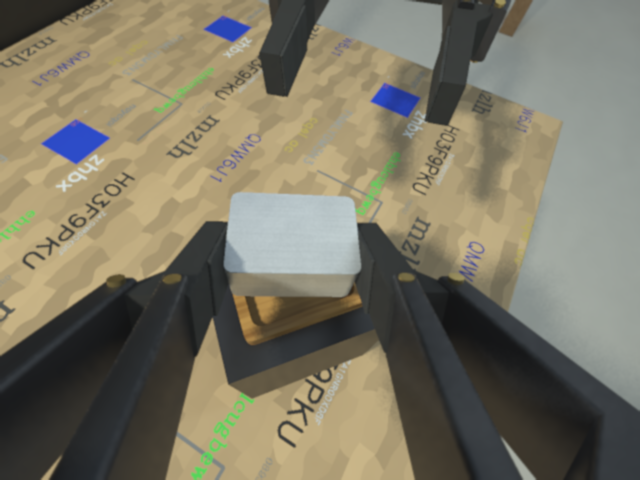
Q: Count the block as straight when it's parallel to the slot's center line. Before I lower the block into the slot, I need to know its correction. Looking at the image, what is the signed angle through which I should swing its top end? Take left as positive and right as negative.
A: 3°
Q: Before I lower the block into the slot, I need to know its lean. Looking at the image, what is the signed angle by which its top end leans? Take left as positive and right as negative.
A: -3°
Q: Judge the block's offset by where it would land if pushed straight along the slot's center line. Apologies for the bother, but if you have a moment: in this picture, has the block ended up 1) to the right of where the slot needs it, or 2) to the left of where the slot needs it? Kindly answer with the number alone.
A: 2
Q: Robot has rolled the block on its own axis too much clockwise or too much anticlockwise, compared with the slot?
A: clockwise
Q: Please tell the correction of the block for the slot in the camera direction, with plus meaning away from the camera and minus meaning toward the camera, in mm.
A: +1 mm
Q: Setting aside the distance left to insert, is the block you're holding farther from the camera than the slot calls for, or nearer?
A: Nearer
